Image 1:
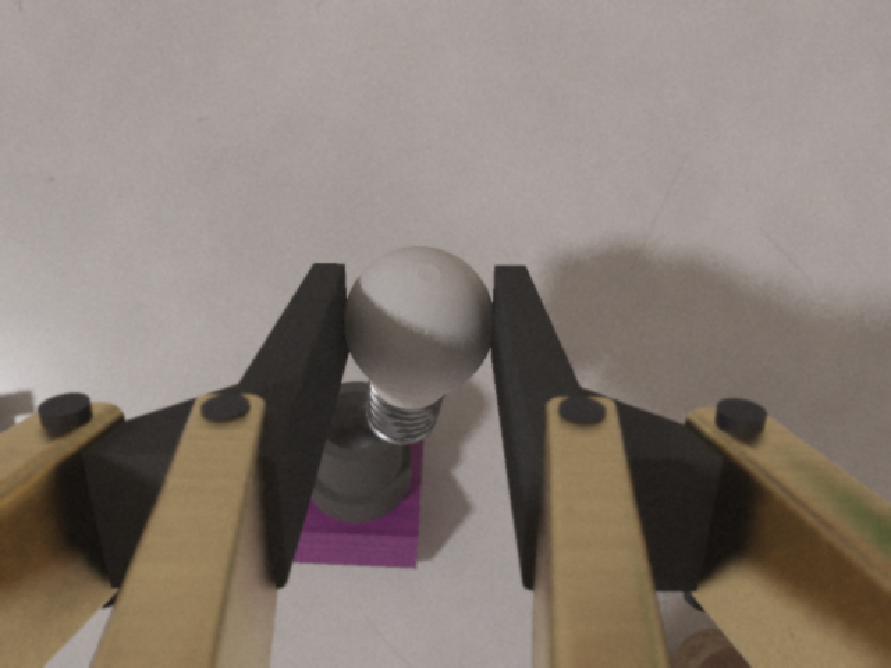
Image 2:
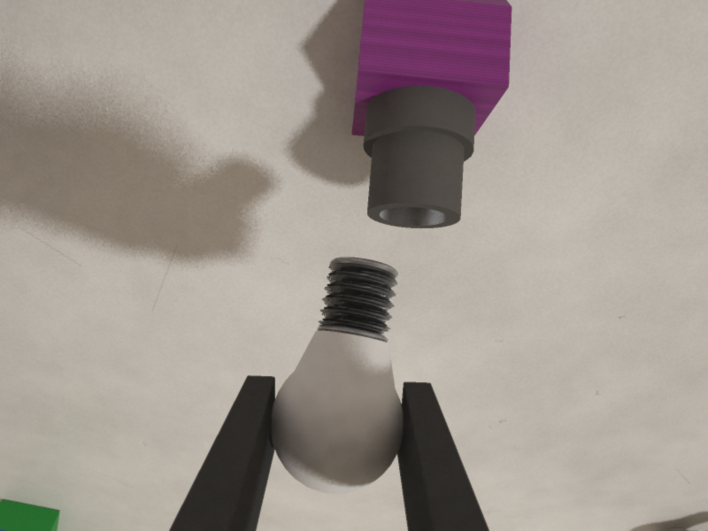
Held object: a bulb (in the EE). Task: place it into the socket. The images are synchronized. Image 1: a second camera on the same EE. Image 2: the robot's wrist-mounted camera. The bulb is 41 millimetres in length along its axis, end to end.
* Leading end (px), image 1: (401, 413)
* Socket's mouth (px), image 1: (355, 419)
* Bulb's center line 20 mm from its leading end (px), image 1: (413, 354)
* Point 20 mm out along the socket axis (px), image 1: (351, 360)
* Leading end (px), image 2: (364, 266)
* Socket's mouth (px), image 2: (413, 216)
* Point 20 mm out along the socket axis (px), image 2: (406, 310)
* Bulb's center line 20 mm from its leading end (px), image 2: (346, 369)
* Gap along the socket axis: 0.0127 m
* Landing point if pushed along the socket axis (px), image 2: (369, 203)
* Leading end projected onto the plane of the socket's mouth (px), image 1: (400, 448)
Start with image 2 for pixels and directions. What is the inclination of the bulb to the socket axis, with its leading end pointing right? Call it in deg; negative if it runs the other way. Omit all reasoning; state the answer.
5
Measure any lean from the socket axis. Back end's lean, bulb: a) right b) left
b
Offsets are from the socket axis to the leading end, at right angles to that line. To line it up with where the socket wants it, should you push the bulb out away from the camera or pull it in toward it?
Push out
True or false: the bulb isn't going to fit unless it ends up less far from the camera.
False
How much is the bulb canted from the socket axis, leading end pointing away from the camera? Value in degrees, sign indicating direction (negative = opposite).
4
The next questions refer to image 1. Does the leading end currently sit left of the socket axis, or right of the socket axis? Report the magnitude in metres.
0.0091 m right
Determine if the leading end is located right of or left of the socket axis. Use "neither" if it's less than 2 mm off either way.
Right
